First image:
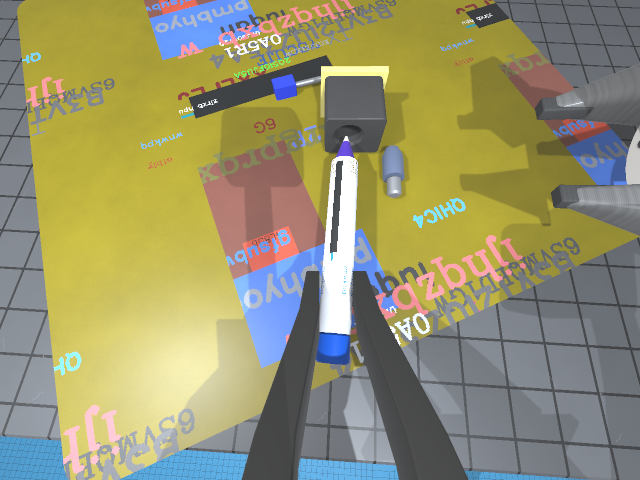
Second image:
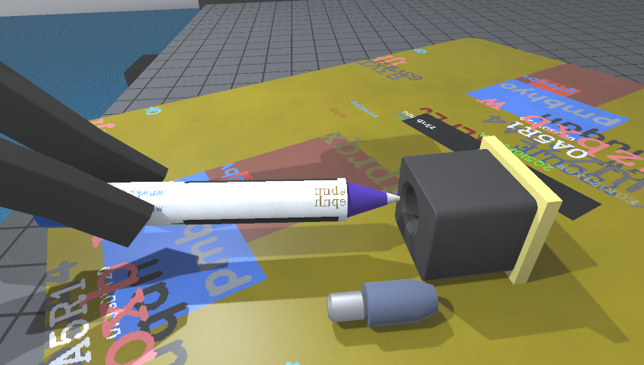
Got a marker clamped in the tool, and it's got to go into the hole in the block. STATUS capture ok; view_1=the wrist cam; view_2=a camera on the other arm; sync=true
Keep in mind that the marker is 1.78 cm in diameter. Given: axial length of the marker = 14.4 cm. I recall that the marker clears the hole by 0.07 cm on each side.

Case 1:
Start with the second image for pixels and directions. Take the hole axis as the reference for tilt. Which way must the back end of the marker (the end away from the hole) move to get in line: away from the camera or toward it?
Toward it

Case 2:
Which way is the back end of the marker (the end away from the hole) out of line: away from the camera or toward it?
Away from the camera

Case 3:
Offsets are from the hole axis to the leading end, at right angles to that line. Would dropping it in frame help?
Yes

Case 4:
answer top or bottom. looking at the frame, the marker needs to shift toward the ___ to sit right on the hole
bottom

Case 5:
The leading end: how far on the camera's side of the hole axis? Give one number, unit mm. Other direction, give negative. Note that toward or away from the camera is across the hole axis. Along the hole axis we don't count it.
1.2
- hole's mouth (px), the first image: (348, 136)
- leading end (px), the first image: (346, 136)
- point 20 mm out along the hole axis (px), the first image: (349, 160)
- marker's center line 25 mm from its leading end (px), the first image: (344, 167)
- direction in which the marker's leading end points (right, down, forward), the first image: [0.08, -0.93, 0.35]
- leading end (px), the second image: (399, 198)
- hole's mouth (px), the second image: (409, 208)
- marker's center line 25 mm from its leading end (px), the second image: (339, 199)
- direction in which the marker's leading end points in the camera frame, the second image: [1.00, -0.02, 0.03]
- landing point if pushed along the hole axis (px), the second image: (409, 197)
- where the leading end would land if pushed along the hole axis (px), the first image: (346, 132)
